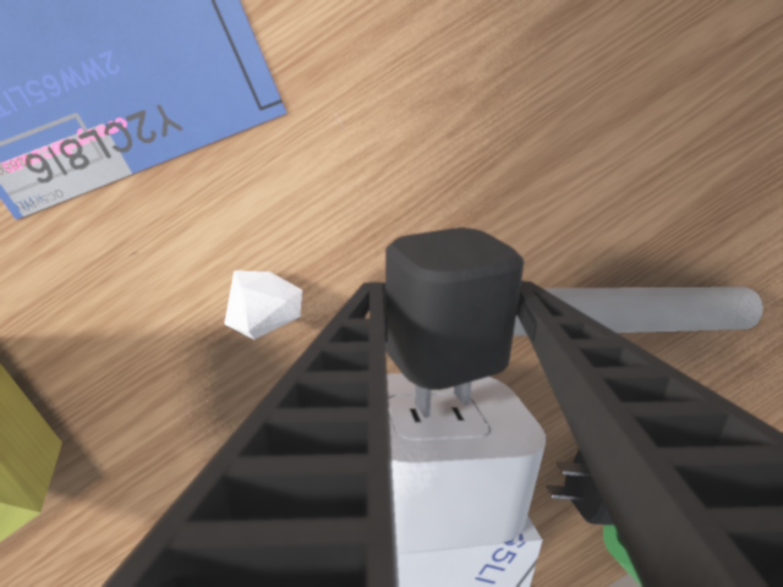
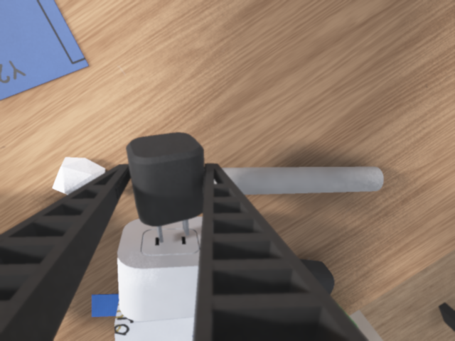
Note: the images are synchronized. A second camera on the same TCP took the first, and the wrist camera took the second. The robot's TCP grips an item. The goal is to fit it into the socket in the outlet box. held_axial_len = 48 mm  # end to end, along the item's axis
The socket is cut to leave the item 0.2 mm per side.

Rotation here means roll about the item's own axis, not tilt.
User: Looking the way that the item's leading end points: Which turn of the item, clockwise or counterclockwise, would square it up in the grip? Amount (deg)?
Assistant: Clockwise, 21.8 degrees

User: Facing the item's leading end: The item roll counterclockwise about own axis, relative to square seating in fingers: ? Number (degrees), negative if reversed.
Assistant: -21.8

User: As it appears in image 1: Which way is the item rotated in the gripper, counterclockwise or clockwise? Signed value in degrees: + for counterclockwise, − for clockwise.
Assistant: 21.8

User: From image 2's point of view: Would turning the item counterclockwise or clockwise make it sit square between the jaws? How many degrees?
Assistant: Clockwise, 21.8 degrees
